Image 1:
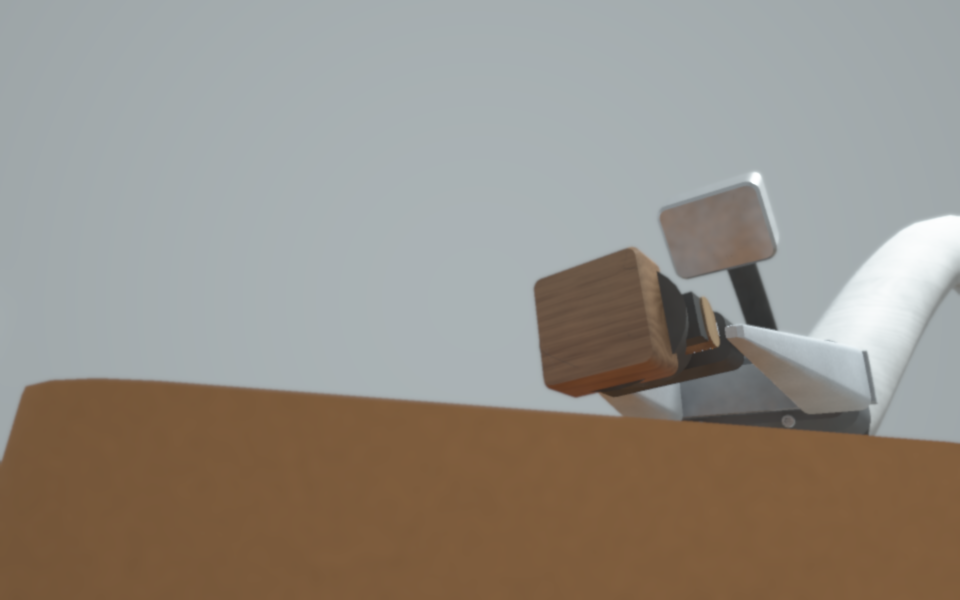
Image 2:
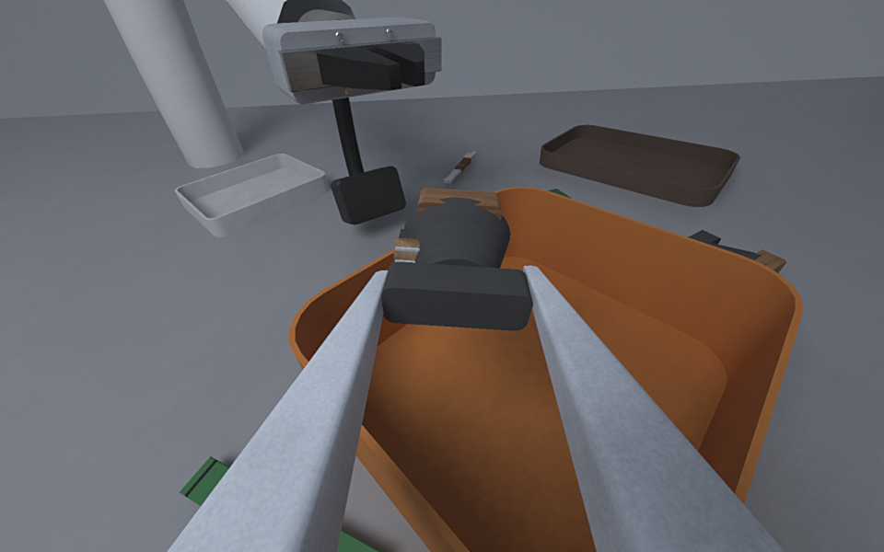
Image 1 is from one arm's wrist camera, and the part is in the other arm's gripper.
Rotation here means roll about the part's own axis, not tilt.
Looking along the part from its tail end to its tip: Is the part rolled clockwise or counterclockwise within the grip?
Clockwise
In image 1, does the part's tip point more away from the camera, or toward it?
Toward
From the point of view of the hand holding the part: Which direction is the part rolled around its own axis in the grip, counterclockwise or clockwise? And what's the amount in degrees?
Clockwise, 5.9 deg
